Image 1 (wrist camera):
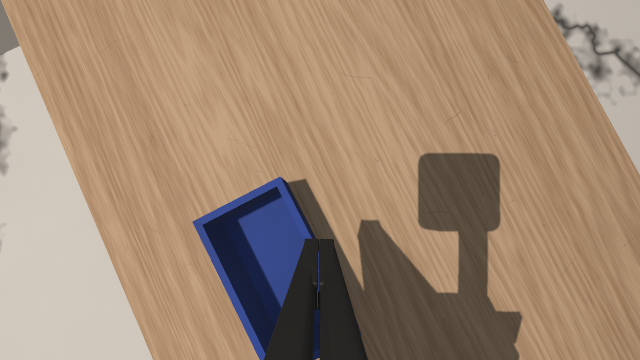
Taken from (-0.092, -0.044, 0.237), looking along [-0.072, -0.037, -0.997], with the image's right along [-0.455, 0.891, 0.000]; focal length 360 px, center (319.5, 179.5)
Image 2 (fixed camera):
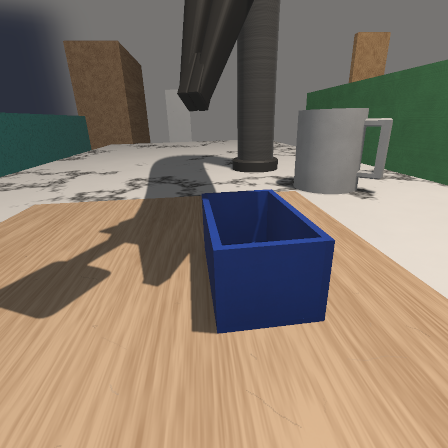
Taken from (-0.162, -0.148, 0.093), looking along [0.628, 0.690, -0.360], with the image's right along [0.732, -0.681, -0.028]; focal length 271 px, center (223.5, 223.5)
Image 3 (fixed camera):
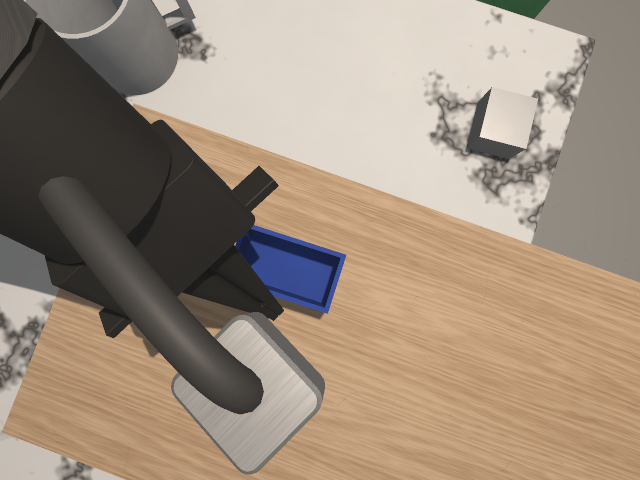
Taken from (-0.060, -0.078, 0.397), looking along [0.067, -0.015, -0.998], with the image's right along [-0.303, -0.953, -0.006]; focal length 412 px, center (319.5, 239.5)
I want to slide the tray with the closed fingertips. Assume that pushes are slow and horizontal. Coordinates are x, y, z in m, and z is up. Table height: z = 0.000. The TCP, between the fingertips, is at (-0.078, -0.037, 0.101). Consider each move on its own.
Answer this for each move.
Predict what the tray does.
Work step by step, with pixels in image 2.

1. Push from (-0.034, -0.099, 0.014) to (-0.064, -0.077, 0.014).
Center of mass: (250, 250)
Path: (343, 278) to (274, 285)
Looking along the push, its line passes 0.033 m left of the center of mass.
Pushing on the left turns it clockwise.
Answer: It slides, and turns clockwise by about 25° (seen from above).

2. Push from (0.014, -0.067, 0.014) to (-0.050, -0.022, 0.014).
Center of mass: (250, 250)
Path: (329, 234) to (221, 243)
Looking along the push, its line passes 0.021 m right of the center of mass.
Pushing on the right turns it counterclockwise.
Answer: It slides, and turns counterclockwise by about 40° (seen from above).
